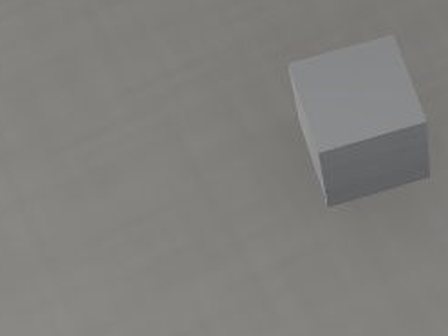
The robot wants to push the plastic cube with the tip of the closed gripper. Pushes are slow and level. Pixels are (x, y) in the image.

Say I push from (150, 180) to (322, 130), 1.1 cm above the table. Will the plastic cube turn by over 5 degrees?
No
